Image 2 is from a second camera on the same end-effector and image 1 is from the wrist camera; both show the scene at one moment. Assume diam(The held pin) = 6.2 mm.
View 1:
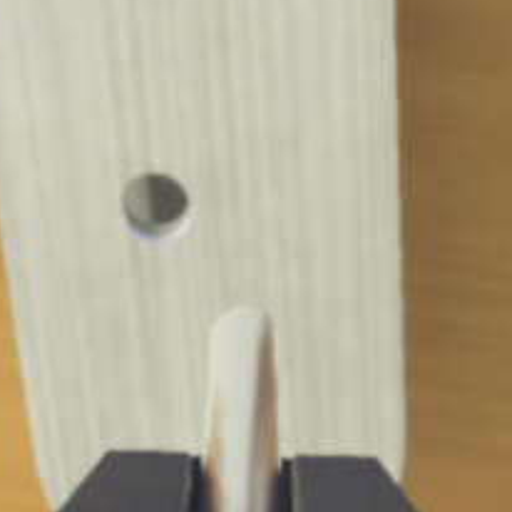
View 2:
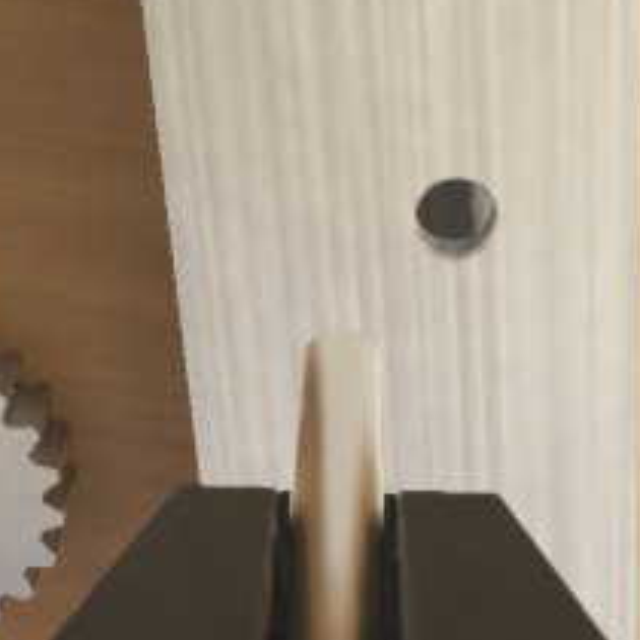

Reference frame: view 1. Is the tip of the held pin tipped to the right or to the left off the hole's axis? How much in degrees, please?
0 degrees
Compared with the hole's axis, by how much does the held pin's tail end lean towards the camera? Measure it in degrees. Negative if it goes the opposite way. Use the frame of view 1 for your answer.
0
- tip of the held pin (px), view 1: (244, 337)
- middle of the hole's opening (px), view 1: (155, 207)
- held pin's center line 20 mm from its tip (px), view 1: (242, 437)
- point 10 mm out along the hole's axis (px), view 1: (150, 239)
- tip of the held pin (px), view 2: (341, 364)
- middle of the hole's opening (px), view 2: (454, 219)
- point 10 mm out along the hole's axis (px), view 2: (459, 259)
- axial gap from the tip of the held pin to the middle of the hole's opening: 3.3 cm
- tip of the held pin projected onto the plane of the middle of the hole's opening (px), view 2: (344, 213)
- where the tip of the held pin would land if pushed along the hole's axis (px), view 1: (248, 211)
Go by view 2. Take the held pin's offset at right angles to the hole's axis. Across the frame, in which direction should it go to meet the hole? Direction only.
right
